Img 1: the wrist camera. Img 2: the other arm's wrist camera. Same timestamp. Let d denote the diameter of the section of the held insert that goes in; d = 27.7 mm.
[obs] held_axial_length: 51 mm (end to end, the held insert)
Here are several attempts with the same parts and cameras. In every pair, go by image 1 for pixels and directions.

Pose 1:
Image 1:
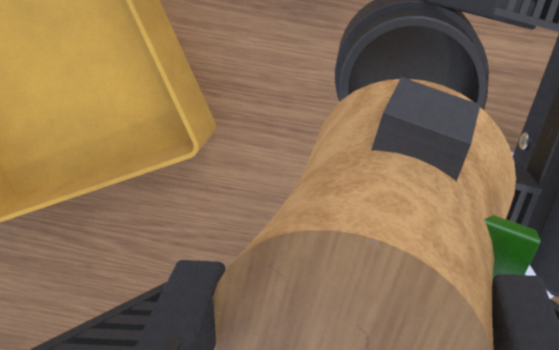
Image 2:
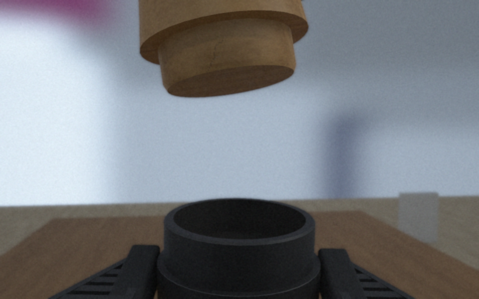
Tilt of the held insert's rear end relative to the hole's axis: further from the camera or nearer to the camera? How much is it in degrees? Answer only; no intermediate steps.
5° further

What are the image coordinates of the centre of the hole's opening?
(413,90)

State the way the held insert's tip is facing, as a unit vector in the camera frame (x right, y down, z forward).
[0.24, -0.40, 0.88]

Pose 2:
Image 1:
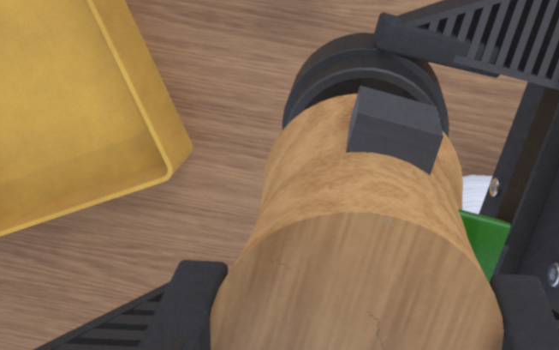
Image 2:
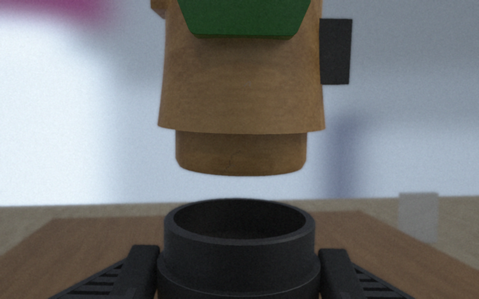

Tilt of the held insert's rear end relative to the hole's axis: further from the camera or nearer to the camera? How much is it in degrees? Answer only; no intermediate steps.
0°

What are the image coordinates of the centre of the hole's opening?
(364,146)

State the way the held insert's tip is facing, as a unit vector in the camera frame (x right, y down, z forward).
[0.01, -0.30, 0.95]

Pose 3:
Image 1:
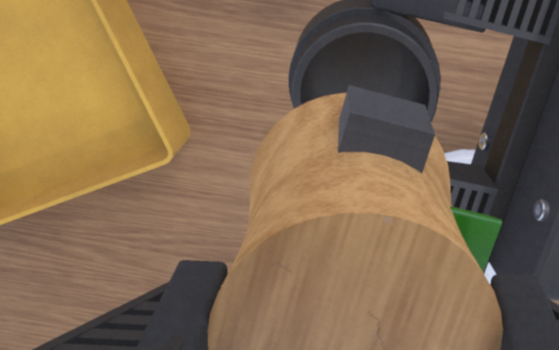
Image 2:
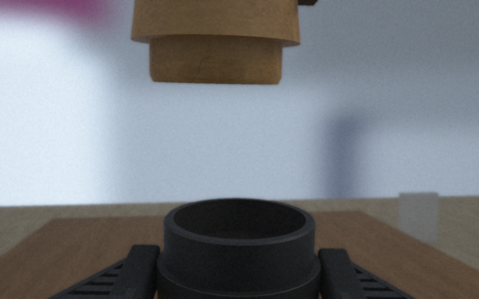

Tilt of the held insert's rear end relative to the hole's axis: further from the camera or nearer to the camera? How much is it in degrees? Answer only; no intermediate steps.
0°

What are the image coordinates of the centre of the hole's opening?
(365,95)

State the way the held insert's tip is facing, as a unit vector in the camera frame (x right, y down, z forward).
[-0.04, -0.31, 0.95]

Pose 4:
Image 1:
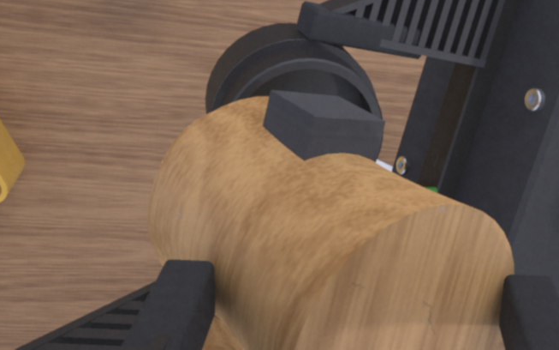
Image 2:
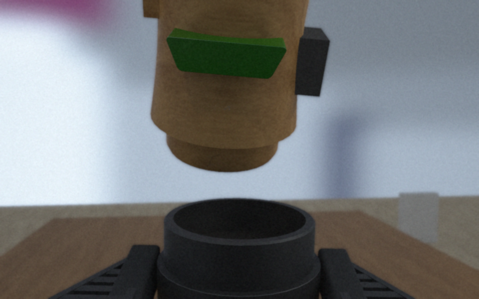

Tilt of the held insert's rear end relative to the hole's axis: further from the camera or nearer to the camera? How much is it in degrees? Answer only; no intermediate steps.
7° further

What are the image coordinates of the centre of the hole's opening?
(305,138)

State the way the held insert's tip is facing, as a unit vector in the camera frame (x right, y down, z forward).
[-0.58, -0.29, 0.76]
